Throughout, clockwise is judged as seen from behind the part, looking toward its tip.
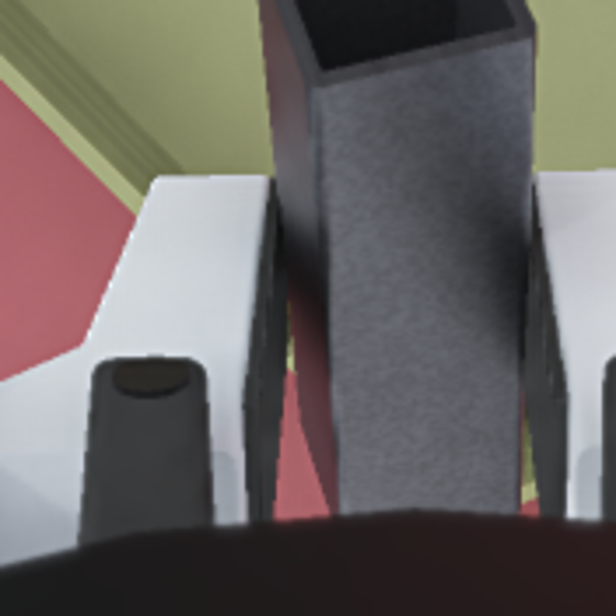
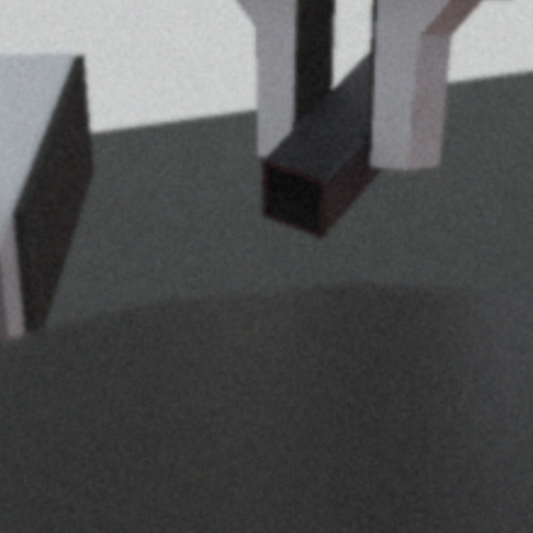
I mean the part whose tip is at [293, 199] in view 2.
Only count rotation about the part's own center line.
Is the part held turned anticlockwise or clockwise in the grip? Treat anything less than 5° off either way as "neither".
anticlockwise
